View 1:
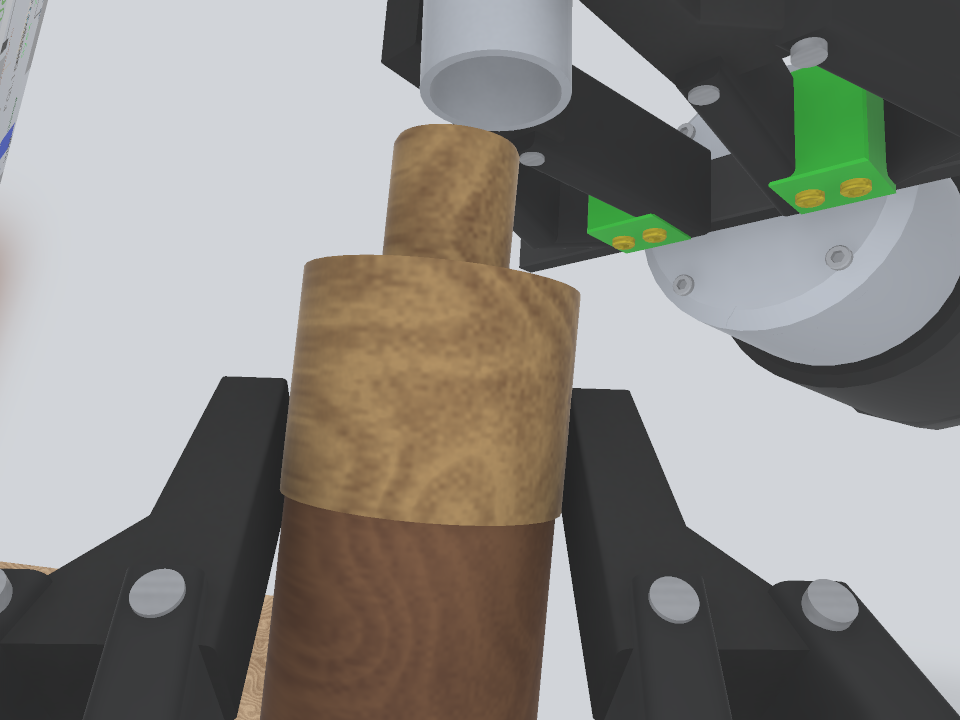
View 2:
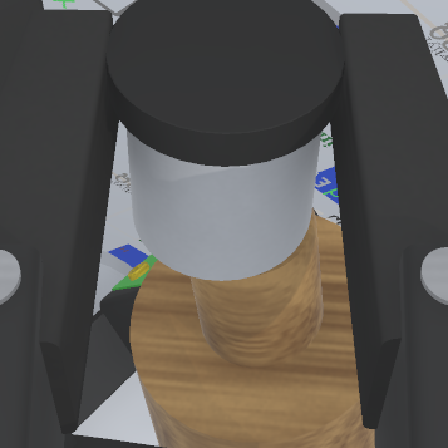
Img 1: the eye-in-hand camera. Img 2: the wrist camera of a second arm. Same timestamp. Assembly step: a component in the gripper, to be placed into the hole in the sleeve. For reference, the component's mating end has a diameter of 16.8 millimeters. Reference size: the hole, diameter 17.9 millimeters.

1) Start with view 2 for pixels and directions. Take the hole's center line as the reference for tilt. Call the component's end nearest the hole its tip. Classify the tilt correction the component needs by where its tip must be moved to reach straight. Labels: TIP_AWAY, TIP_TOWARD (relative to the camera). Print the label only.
TIP_TOWARD
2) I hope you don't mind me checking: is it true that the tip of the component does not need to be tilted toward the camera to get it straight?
No
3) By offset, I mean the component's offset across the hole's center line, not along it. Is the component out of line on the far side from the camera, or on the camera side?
On the far side from the camera, 3.7 mm.
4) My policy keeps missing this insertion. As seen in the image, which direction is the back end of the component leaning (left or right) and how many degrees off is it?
Right, 7.4 degrees
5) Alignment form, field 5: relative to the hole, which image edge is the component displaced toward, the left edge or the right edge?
Right edge
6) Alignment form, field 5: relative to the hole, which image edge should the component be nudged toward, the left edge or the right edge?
Left edge
